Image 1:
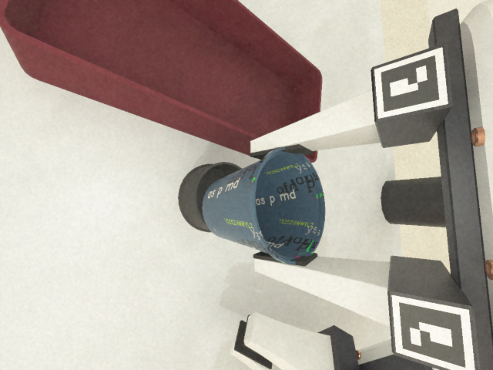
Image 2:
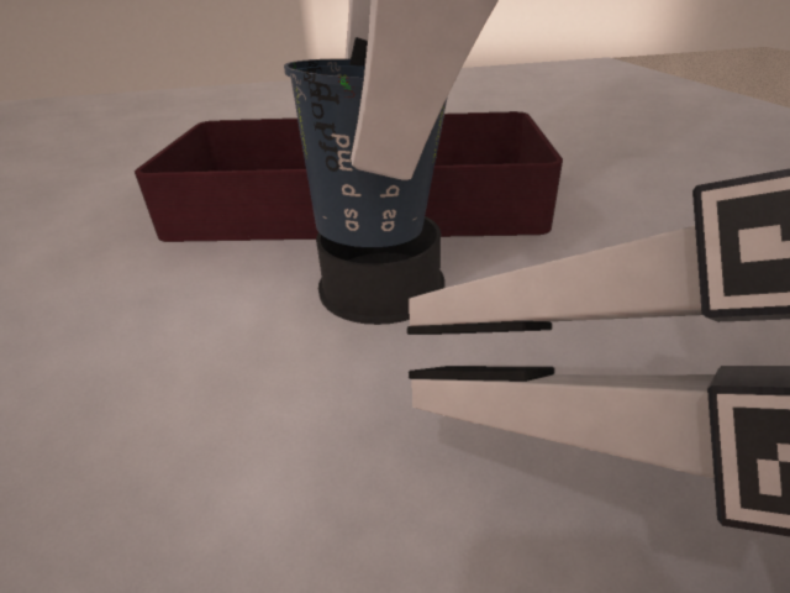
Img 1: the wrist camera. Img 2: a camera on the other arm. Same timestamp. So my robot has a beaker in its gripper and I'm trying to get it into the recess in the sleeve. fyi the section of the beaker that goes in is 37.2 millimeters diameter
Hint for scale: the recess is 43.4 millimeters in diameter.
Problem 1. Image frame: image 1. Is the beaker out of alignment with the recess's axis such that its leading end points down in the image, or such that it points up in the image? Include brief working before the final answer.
Leading end at (229, 207)
30 mm back along its center line: (263, 205)
If it were straight, that would be at (260, 208)
The difference has a component of 2.8 px up in the image
At about 1.98 px/mm, that's 2.8 / 1.98 = 1.4 mm
Its tail end leans asin(1.4 / 30) = 3° that way, so its leading end points down in the image
Final answer: down
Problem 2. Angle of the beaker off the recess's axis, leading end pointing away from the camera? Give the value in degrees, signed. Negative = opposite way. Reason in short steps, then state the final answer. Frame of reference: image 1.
If it were straight, the beaker would be seen about 31° from end-on
It's seen about 36° from end-on
Its tail end leans 36 - 31 = 5° away from the camera, so its leading end points towards the camera
Final answer: -5
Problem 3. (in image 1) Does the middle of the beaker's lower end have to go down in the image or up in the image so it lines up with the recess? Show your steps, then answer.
Leading end at (229, 207), recess at (227, 196)
Gap along the axis ≈ 7.7 mm
Pushed straight in, it lands at (222, 207)
Its miss has a component of 10.8 px down in the image
Scale that way ≈ 1.54 px/mm
Offset = 10.8 / 1.54 = 7.0 mm
Final answer: up
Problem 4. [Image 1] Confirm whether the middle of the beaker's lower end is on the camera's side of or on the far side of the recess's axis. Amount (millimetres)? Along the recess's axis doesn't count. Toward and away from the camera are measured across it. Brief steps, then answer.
Image 1: leading end at (229, 207), recess at (227, 196)
Image 2: leading end at (369, 224), recess at (378, 234)
Let g be the gap along the axis, d the offset away from image 1's camera, and s the offset downward in image 1
s ≈ 7.0 mm
In image 1 it looks 0.6 mm out along the axis: 0.51 g + 0.86 d - 0.04 s = 0.6
In image 2 it looks 3.6 mm out along the axis: 0.89 g + 0.04 d - 0.45 s = 3.6
Solving: g = 7.7 mm, d = -3.6 mm
Final answer: camera's side, 3.6 mm
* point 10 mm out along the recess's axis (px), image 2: (377, 209)
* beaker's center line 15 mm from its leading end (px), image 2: (370, 182)
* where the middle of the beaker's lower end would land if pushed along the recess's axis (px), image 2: (371, 244)
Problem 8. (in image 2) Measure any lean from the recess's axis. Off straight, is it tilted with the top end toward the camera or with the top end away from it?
Top away
